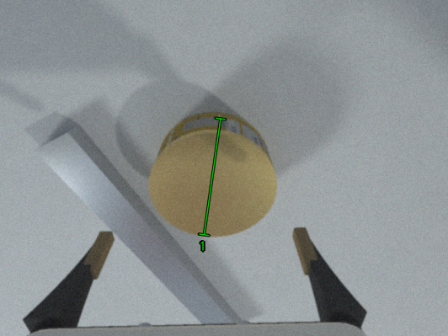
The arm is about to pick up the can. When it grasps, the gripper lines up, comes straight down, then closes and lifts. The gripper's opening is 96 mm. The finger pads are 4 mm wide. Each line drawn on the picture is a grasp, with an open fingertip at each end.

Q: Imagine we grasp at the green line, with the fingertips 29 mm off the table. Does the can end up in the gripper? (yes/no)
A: yes
